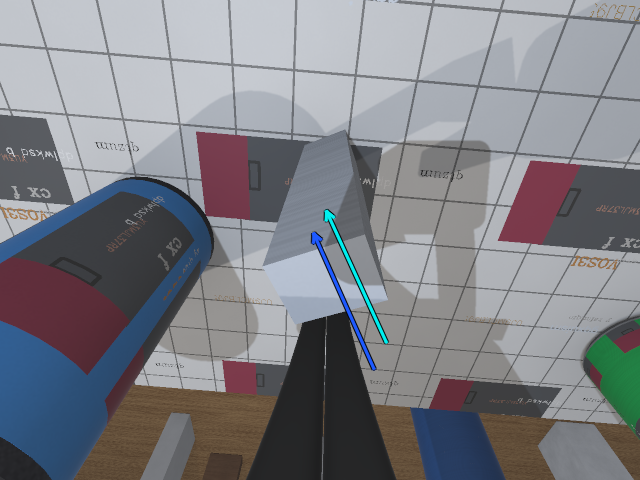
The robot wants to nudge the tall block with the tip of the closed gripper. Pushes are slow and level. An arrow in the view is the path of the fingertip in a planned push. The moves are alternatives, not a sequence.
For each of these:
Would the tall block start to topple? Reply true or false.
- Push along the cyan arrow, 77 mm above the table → true
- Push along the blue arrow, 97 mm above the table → true
